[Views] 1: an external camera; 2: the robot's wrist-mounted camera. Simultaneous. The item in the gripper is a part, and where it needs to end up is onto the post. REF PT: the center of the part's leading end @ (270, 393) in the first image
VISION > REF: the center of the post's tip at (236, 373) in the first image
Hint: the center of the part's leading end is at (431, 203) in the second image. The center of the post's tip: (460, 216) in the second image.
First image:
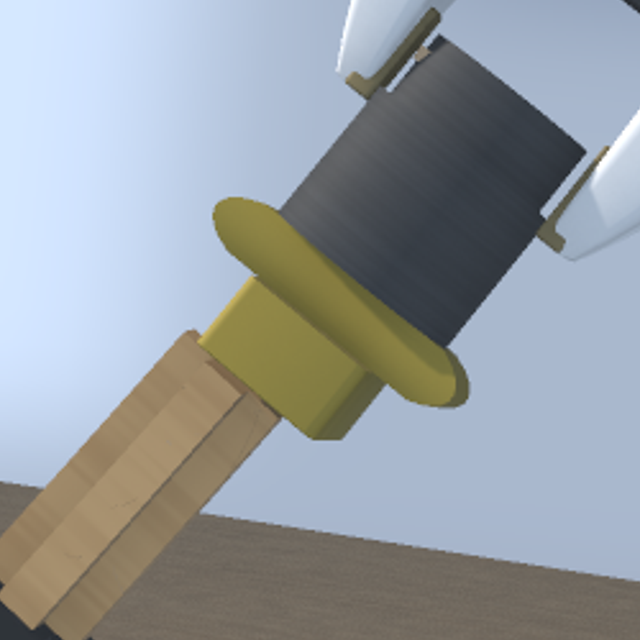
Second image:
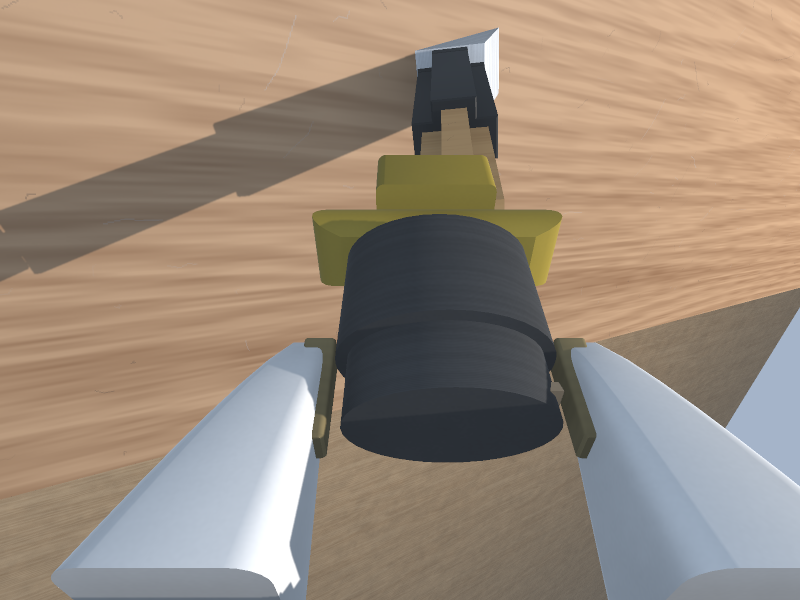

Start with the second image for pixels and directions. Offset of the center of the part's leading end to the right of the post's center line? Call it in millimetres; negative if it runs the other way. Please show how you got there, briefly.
Leading end at (431, 203), post at (460, 216)
Gap along the axis ≈ 2.8 mm
Pushed straight on, it lands at (431, 198)
Its miss has a component of 29.2 px left
Scale that way ≈ 3.54 px/mm
Offset = 29.2 / 3.54 = 8.2 mm
Answer: -8.2

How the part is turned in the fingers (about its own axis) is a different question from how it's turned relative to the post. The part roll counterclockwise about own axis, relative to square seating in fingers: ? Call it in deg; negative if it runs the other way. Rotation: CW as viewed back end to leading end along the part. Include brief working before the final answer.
Across its leading end, its midline runs from (379, 203) to (482, 203)
Square in the fingers, that would run from (379, 203) to (482, 203)
So it's rolled about 0°
Answer: 0

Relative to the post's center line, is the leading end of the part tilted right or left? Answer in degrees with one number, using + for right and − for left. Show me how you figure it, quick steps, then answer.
Leading end at (431, 203)
50 mm back along its center line: (442, 331)
If it were straight, that would be at (428, 321)
The difference has a component of 13.9 px right
At about 5.01 px/mm, that's 13.9 / 5.01 = 2.8 mm
Its back end leans asin(2.8 / 50) = 3° that way, so its leading end points left
Answer: -3

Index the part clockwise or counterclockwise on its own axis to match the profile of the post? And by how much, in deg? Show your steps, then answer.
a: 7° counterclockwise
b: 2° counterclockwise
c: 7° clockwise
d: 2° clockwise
Across its leading end, its midline runs from (379, 203) to (482, 203)
Matched to the post, that would run from (379, 208) to (483, 197)
So it's rolled about 7° clockwise
Answer: a

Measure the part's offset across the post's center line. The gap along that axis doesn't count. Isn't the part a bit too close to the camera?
Yes

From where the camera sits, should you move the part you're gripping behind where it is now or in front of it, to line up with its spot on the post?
Behind

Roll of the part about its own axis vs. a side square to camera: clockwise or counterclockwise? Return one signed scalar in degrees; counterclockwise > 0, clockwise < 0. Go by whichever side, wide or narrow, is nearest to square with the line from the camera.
-7

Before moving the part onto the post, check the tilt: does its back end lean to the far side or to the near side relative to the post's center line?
Far side

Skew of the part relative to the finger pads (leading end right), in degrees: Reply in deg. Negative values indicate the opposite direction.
0
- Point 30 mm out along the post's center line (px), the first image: (340, 255)
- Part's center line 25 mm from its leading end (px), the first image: (354, 288)
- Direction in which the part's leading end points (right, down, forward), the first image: [-0.62, 0.77, -0.11]
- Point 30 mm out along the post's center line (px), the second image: (465, 278)
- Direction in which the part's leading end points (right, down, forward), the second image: [0.00, -0.66, 0.75]
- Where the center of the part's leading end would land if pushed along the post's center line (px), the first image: (260, 404)

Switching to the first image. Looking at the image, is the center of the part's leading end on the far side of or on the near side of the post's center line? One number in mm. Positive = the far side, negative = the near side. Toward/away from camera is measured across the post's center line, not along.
-7.2

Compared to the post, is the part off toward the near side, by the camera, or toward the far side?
Toward the near side, 7.2 mm.

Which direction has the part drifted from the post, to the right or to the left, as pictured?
It has drifted to the right.

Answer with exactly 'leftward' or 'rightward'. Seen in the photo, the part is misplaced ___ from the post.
rightward
